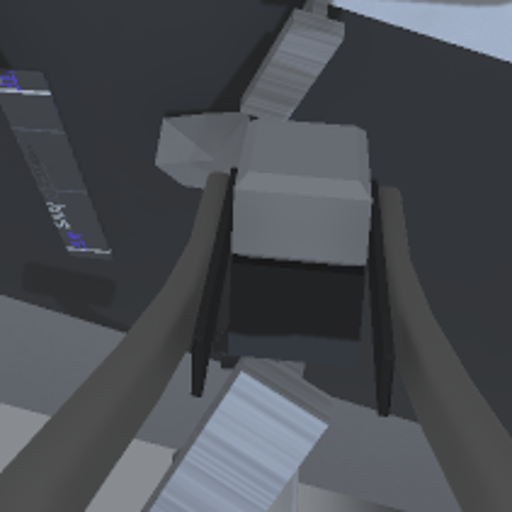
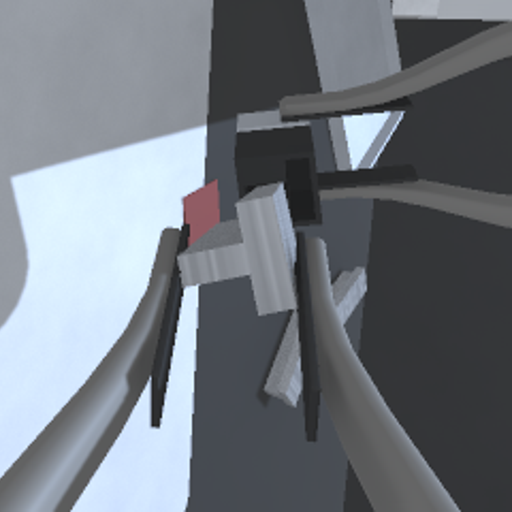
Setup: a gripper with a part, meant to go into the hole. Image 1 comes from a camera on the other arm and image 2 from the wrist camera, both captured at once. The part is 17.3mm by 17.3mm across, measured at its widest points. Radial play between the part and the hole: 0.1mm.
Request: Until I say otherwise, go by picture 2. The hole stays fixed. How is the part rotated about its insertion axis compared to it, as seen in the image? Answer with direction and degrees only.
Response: counterclockwise 7 degrees
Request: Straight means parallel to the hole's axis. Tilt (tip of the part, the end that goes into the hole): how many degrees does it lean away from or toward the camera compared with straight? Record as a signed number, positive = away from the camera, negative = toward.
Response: 26°
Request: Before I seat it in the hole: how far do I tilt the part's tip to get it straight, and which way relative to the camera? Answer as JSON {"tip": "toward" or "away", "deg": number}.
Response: {"tip": "toward", "deg": 26}
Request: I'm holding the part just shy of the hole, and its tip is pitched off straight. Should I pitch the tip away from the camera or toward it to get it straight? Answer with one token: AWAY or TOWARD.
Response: TOWARD
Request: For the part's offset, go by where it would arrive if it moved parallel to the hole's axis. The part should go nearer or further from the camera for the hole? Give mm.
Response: Nearer, 1 mm.
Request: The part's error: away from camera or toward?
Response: Away from the camera.
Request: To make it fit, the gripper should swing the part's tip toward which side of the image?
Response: Left
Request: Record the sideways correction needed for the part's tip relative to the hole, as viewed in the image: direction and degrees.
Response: Left, 3°
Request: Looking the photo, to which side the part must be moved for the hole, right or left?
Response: Right
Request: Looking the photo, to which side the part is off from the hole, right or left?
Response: Left
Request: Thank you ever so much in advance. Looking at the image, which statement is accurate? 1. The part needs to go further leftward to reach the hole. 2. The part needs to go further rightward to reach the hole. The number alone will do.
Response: 2
